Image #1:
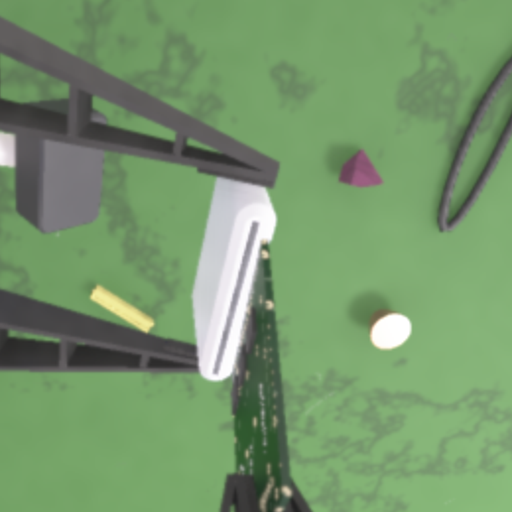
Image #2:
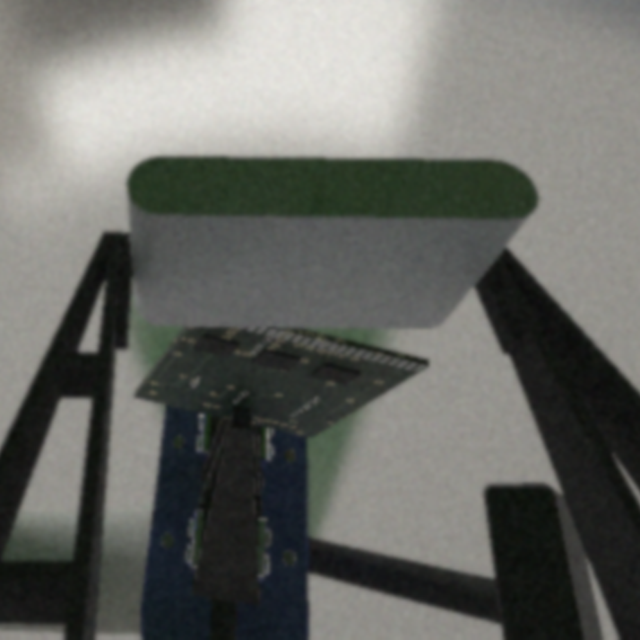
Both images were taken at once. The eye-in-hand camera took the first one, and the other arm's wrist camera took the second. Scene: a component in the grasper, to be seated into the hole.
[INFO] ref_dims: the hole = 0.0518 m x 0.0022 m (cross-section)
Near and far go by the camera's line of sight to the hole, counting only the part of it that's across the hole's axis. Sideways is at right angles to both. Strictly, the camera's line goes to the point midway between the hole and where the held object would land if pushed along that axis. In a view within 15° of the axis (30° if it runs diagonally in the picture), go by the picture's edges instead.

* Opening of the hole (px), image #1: [233, 306]
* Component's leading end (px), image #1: [247, 313]
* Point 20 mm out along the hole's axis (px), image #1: [242, 351]
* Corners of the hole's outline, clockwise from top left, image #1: [252, 220], [260, 221], [218, 375], [211, 374]
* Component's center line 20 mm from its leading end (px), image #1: [251, 380]
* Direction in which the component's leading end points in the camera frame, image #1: [0.04, -0.83, 0.55]
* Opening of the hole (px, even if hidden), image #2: [291, 307]
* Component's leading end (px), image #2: [318, 334]
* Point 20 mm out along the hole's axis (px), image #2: [277, 345]
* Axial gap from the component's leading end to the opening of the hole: 14.1 mm
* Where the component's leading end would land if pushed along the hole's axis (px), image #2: [330, 307]
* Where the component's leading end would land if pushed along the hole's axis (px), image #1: [240, 283]
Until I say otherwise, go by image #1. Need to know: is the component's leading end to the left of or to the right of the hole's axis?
Right
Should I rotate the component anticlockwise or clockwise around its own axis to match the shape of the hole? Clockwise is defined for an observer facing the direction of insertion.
Clockwise
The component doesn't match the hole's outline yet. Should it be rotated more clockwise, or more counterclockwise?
It should be rotated more clockwise.
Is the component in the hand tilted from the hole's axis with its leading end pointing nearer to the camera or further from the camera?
Nearer
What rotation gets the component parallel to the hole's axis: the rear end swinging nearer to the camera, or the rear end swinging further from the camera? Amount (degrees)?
14° nearer
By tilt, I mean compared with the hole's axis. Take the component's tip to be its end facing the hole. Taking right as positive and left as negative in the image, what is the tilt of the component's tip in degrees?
7°
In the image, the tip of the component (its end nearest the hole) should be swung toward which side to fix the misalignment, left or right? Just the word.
left
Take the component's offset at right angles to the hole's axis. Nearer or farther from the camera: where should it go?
farther
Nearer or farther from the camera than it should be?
nearer
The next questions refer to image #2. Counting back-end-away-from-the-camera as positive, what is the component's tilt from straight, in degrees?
-8 degrees
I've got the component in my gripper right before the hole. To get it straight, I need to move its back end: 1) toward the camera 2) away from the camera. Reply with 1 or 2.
2
